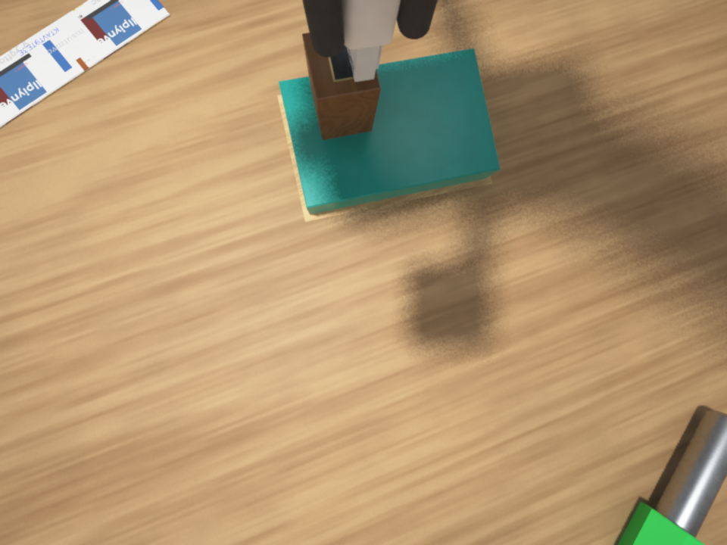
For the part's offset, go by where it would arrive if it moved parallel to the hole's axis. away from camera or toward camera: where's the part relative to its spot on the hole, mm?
toward camera, 3.1 mm
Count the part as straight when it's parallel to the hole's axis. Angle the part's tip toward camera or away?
away
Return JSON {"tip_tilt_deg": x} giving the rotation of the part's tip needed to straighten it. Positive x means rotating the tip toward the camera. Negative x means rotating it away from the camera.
{"tip_tilt_deg": -4}
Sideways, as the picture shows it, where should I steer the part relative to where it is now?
Further left
